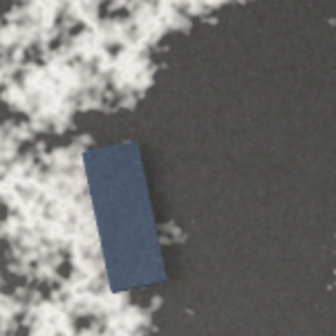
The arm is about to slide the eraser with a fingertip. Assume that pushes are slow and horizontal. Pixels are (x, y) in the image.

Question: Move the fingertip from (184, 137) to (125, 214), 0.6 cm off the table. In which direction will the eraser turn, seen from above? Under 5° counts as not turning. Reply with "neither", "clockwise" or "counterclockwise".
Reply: counterclockwise
